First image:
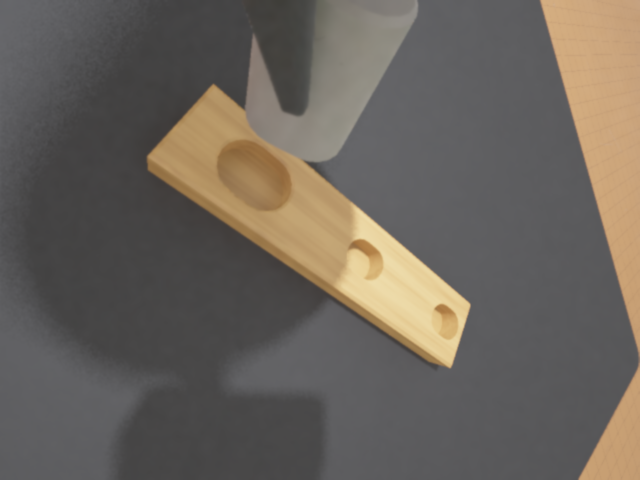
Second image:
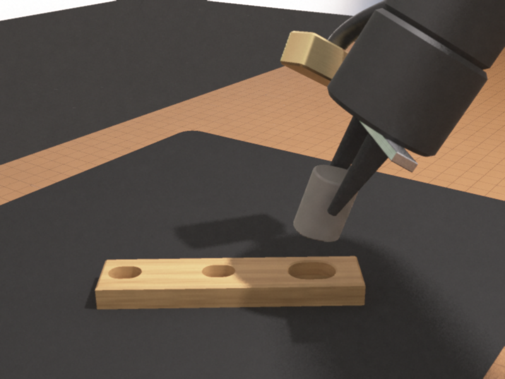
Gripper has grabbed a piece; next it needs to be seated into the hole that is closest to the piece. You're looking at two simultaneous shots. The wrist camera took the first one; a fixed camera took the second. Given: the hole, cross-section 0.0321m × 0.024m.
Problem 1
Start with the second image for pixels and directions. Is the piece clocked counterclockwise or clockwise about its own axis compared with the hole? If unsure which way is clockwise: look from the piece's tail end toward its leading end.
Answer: Counterclockwise
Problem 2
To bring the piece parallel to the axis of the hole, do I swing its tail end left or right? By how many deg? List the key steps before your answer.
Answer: Leading end at (315, 231)
30 mm back along its center line: (331, 192)
If it were straight, that would be at (317, 188)
The difference has a component of 14.2 px right
At about 1.6 px/mm, that's 14.2 / 1.6 = 8.9 mm
Its tail end leans asin(8.9 / 30) = 17° that way, so its leading end points left
Answer: Left, 17°
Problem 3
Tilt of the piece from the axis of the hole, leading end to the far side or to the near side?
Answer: Far side
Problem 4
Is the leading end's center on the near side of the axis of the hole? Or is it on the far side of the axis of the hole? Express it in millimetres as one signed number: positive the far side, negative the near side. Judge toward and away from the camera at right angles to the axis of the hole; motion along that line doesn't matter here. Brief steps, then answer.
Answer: The second image: leading end at (315, 231), hole at (311, 269)
The first image: leading end at (295, 126), hole at (257, 174)
Let g be the gap along the axis, d the offset away from the second image's camera, and s the offset to the right in the second image
s ≈ 1.9 mm
In the second image it looks 24.8 mm out along the axis: 0.87 g + 0.49 d = 24.8
In the first image it looks 19.1 mm out along the axis: 0.43 g - 0.9 d - 0.04 s = 19.1
Solving: g = 31.9 mm, d = -6.1 mm
Answer: -6.1
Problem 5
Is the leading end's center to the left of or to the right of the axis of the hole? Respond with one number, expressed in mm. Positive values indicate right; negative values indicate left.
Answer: 1.9
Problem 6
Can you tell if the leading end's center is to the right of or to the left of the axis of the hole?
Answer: Right
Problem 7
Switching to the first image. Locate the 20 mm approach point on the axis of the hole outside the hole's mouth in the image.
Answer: (274, 157)
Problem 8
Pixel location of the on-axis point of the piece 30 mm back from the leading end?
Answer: (326, 32)
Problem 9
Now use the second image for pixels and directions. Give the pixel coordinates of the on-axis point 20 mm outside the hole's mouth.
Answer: (312, 242)
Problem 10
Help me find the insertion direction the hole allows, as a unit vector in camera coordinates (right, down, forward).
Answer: [0.01, 0.92, 0.39]
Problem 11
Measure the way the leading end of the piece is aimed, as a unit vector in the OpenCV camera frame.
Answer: [-0.28, 0.83, 0.48]
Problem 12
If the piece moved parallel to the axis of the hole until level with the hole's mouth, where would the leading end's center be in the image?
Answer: (314, 274)
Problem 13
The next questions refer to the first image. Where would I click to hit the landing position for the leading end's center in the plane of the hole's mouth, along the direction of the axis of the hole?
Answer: (263, 161)
